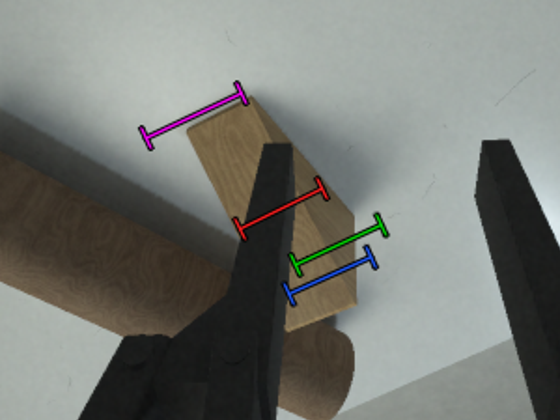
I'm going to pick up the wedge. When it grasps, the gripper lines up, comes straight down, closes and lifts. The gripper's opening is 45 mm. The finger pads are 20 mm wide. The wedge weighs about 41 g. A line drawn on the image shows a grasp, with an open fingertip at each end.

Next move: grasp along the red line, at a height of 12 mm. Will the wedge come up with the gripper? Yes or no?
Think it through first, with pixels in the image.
Open fingertips: (240, 229) and (322, 188)
Way in: clear.
The fingers overlap it by 20 mm from their tips.
Width at the pads: 33 mm
Once gripped, the pads press on it head-on.
Weight: about 41 g
Center of mass: (287, 217), 3 mm horizontally from the middle of where it's gripped
The pads can hold that.
Answer: Yes
